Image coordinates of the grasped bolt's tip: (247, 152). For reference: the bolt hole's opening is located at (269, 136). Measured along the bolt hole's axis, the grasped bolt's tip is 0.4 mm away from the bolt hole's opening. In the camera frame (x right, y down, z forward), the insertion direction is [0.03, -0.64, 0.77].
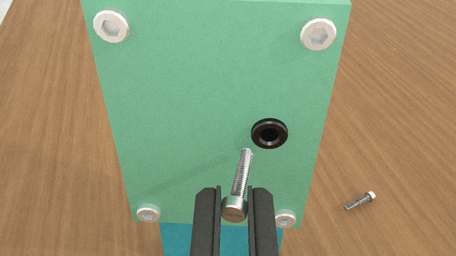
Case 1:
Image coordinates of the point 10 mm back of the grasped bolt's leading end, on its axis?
(240, 182)
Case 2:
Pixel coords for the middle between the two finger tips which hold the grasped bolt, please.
(234, 193)
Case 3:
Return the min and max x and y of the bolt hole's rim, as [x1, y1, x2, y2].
[260, 129, 278, 143]
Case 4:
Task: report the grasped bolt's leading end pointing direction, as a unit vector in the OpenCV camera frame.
[0.18, -0.63, 0.76]
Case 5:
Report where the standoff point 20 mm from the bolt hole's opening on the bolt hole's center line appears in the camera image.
(273, 204)
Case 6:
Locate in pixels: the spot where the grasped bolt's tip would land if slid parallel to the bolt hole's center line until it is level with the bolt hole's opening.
(247, 151)
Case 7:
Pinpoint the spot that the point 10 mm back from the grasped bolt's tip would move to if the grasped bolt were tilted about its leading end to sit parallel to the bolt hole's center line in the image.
(246, 183)
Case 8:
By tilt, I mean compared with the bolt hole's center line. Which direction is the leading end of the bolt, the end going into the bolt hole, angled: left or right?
right
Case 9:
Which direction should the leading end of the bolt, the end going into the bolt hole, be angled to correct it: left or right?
left
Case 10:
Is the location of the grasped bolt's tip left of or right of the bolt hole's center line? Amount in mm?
5.4 mm left
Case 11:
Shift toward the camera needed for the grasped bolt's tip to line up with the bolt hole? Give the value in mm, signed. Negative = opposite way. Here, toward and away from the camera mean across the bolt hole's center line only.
+4.5
